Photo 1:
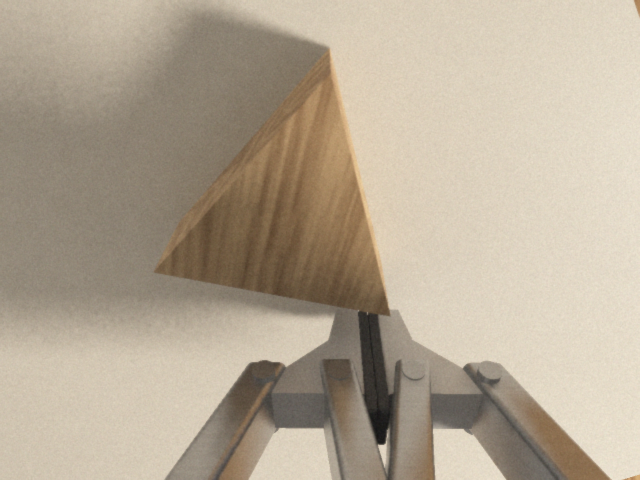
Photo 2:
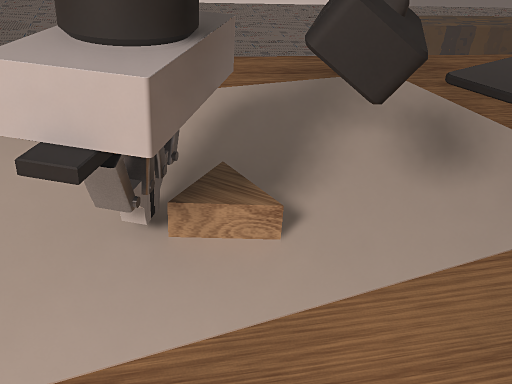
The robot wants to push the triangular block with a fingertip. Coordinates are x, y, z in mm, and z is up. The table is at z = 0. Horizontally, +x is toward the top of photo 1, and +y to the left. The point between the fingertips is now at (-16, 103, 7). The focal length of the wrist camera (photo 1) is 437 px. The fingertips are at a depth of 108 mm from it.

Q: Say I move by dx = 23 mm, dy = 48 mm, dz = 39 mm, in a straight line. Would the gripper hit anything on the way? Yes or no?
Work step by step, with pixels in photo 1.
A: Path of the gripper's tip: (366, 327) to (65, 412)
Height above the table: 7 mm to 46 mm
Nothing is in the way.
Answer: No

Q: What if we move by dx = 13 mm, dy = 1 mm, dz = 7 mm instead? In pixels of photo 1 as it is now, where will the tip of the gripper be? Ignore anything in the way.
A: (367, 307)

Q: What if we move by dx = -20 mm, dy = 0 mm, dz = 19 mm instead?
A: (367, 442)
